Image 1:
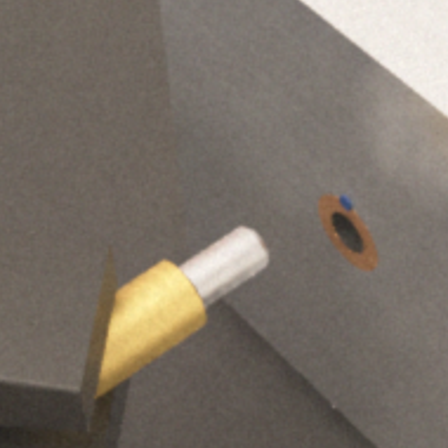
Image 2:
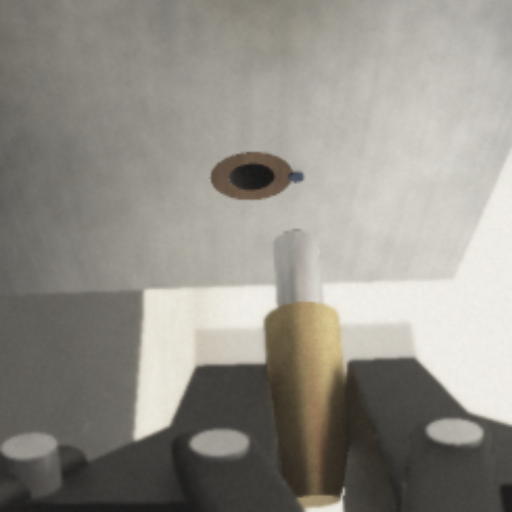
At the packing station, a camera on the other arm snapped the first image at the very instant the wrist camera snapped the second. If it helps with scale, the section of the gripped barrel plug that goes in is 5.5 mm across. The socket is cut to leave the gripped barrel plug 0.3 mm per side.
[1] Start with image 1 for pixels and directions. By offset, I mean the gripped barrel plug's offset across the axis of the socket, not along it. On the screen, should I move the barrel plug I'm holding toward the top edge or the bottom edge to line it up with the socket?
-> bottom
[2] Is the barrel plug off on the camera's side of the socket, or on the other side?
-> the camera's side
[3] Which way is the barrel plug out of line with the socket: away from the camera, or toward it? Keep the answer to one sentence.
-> It is out of line toward the camera.
